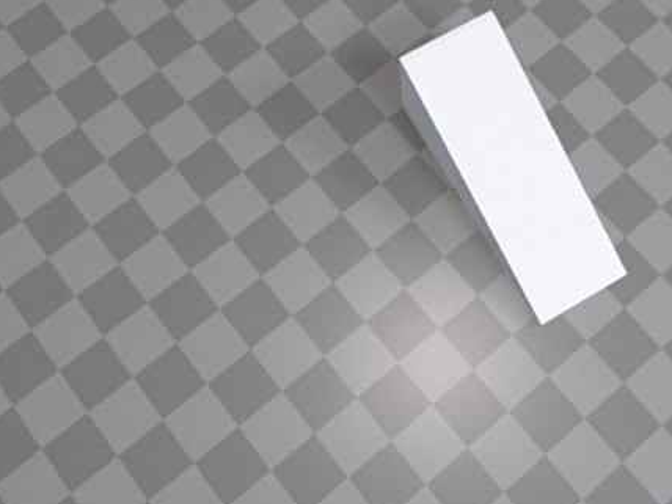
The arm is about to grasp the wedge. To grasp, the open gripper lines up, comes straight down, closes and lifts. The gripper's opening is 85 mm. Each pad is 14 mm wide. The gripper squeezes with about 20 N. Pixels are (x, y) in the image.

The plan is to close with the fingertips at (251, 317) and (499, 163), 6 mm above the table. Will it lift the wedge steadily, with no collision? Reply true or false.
false
